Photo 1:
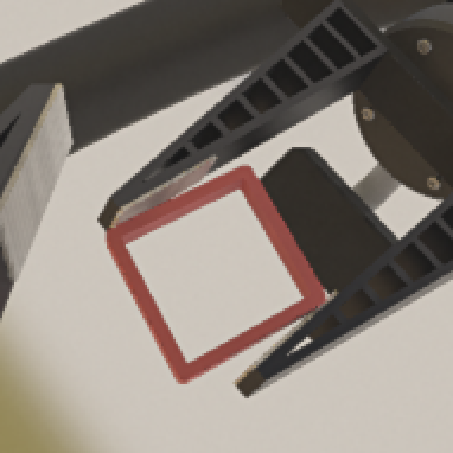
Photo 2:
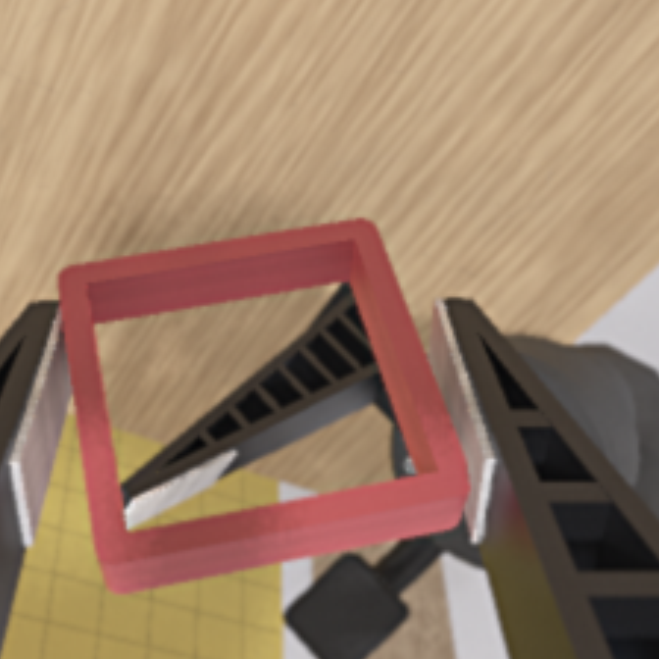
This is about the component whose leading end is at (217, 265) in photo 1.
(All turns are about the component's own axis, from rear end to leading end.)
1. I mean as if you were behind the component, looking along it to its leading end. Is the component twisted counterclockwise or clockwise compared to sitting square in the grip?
Counterclockwise
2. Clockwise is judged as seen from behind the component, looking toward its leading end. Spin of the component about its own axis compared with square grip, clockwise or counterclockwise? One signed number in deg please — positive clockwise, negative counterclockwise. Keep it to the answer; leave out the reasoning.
-12
